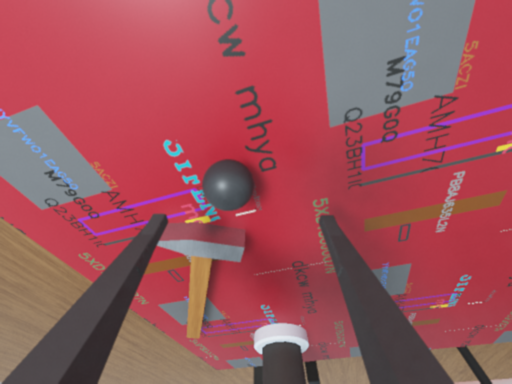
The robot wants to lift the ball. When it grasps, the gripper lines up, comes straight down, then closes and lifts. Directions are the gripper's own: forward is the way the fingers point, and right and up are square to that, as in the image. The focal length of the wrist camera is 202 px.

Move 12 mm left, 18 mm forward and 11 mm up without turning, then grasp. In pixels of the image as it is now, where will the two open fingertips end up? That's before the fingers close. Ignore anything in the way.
[156, 188] and [299, 189]

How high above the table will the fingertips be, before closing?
21 mm

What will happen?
It's held firmly, and lifts cleanly.
